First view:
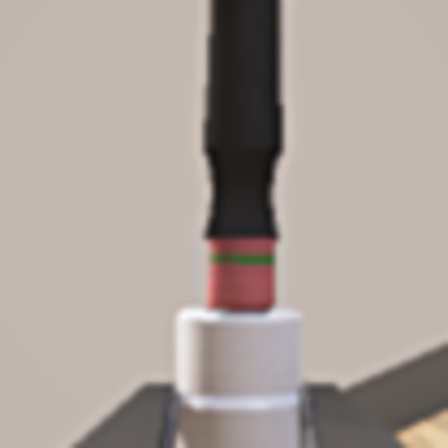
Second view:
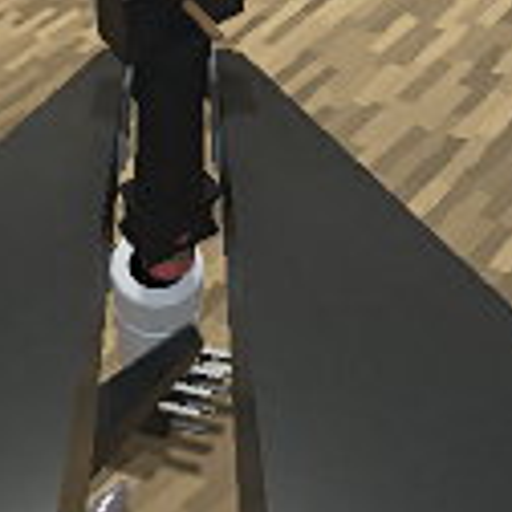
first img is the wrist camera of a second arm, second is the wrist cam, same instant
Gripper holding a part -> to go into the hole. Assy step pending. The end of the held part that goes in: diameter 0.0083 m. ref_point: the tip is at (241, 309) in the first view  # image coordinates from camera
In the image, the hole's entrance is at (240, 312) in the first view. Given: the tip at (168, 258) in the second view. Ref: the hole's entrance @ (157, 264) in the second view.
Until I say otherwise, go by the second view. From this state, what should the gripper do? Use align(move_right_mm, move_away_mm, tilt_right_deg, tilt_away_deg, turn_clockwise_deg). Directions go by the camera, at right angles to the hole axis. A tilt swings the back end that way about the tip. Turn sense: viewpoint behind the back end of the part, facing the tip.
align(-1.7, -1.0, -1, 0, 0)
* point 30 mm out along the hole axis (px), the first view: (241, 64)
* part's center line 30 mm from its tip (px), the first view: (244, 64)
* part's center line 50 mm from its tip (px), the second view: (171, 42)
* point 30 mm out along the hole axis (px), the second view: (154, 149)
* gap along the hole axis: 0 mm
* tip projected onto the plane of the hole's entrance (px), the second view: (168, 259)
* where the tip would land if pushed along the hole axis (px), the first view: (241, 312)
